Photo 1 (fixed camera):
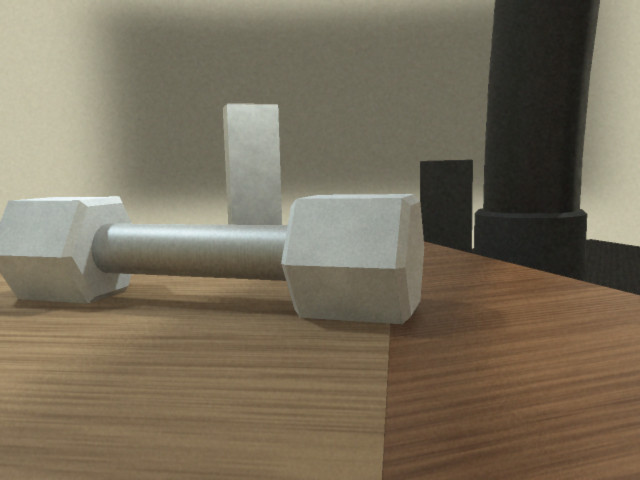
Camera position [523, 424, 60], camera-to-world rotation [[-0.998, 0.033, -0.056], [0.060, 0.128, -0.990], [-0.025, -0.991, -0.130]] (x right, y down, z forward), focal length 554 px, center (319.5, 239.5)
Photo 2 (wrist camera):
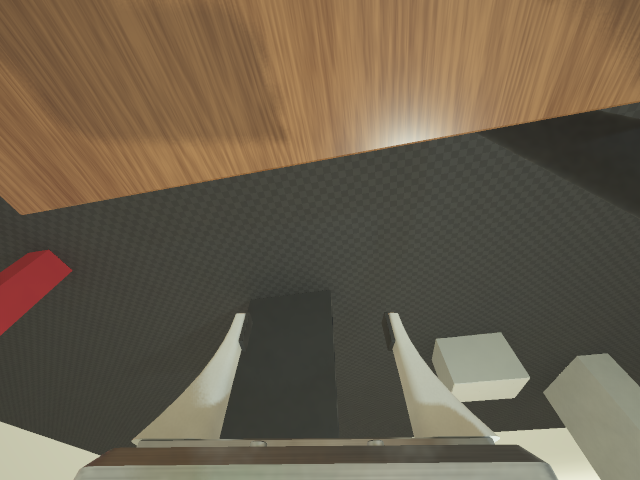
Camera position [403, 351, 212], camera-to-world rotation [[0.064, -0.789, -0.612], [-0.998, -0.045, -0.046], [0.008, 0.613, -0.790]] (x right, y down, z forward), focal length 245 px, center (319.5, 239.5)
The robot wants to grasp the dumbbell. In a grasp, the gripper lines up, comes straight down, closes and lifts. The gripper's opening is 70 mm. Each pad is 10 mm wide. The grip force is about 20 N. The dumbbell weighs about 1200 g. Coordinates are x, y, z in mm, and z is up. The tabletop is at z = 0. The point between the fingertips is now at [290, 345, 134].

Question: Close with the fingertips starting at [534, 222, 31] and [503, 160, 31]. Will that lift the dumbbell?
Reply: No.
